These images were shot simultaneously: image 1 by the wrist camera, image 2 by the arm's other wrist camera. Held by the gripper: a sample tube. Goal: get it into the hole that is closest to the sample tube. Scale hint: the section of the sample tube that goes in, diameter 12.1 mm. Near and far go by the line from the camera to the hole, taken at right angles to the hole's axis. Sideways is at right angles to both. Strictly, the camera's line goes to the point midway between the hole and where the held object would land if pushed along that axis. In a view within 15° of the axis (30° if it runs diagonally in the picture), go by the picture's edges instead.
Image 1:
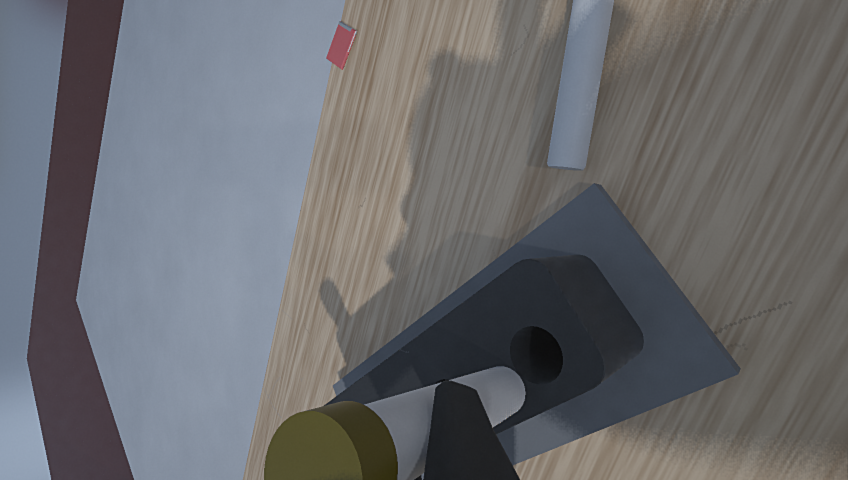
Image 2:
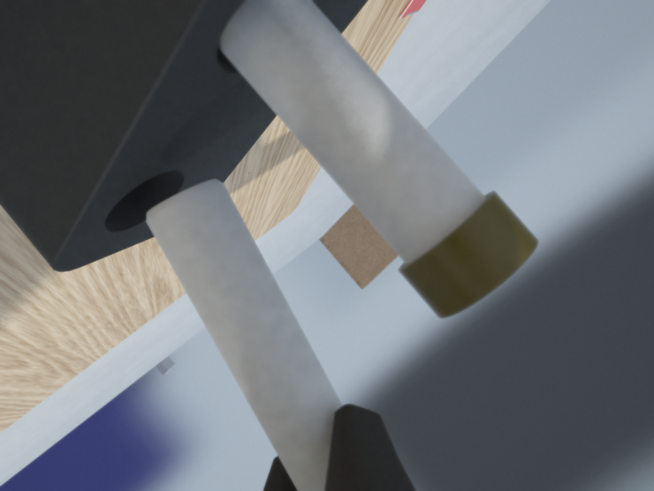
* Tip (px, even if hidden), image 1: (503, 390)
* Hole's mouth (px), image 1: (535, 355)
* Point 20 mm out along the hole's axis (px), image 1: (494, 373)
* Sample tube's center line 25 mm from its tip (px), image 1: (467, 406)
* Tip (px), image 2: (182, 196)
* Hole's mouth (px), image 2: (146, 201)
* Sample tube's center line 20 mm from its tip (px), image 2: (248, 316)
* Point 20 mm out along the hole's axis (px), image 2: (225, 296)
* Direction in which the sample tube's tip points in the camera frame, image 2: [-0.46, -0.88, -0.12]
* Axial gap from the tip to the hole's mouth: 6.0 mm
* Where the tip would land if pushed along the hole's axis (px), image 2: (156, 165)
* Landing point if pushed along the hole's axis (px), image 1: (514, 384)
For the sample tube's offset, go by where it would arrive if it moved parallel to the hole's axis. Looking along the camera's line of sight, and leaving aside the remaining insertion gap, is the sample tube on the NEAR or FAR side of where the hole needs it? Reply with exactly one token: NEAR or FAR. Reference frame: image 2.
NEAR
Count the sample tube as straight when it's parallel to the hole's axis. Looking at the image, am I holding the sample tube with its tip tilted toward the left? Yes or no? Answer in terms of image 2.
No
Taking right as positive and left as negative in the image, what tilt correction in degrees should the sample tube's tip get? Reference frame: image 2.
-11°
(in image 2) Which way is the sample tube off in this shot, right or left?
It's off to the right.
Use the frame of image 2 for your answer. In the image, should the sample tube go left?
Yes
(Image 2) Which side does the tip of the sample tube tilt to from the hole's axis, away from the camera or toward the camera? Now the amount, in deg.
12° toward
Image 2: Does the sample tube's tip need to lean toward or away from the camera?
It needs to lean away from the camera.
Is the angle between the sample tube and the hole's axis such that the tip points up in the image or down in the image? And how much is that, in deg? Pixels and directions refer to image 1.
1° down
